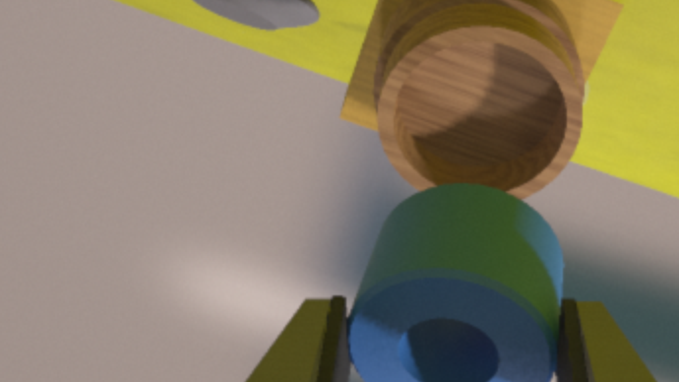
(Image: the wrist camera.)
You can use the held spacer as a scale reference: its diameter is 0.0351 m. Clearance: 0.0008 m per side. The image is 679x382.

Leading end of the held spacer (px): (468, 263)
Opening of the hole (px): (480, 122)
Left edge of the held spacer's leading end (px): (376, 257)
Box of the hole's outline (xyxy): [393, 41, 567, 195]
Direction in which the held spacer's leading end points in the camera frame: [0.13, -0.42, 0.90]
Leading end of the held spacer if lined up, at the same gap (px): (483, 206)
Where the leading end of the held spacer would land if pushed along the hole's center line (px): (467, 173)
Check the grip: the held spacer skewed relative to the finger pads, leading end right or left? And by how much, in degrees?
7.8° right
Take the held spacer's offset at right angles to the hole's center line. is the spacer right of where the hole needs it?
no
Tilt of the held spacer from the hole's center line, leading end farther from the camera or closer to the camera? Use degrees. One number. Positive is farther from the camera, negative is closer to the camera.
0.6
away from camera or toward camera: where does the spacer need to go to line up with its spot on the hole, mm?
toward camera, 12.6 mm
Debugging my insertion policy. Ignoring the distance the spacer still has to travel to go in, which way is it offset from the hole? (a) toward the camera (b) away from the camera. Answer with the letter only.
b
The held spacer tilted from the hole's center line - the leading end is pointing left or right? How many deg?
7.8° right
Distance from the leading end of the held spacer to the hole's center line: 12.9 mm
